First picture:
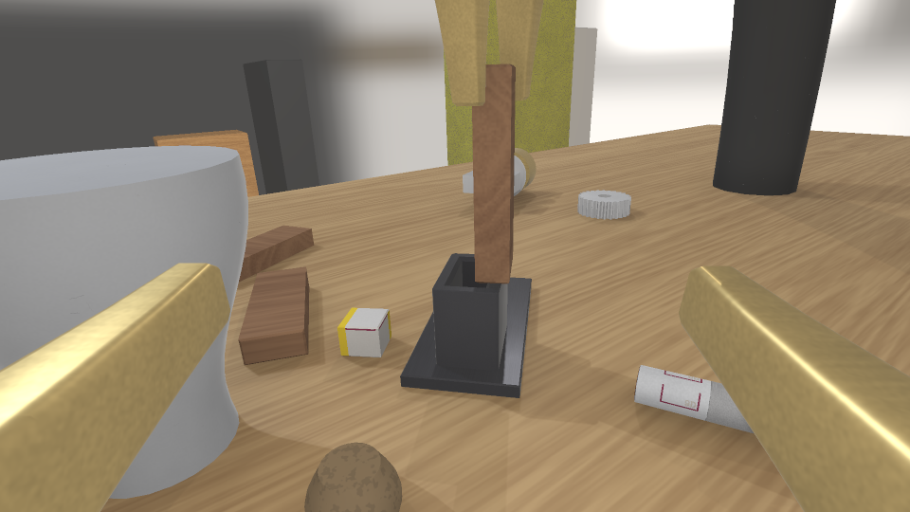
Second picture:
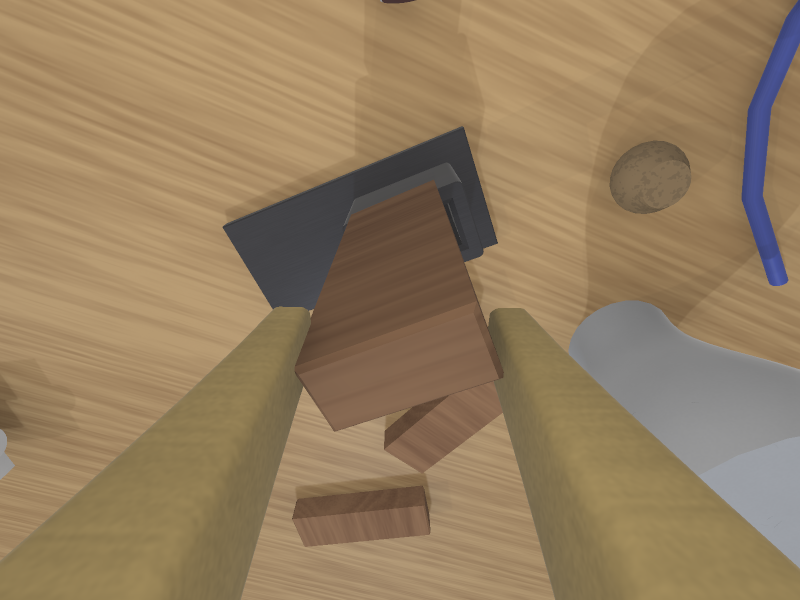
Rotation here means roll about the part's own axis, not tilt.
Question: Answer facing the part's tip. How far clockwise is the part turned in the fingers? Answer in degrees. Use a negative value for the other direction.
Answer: 23

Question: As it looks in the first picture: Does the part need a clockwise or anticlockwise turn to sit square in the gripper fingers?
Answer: clockwise

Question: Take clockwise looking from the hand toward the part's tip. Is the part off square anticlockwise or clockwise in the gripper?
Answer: anticlockwise

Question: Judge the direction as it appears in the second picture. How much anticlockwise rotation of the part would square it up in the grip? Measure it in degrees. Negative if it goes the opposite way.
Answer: -23
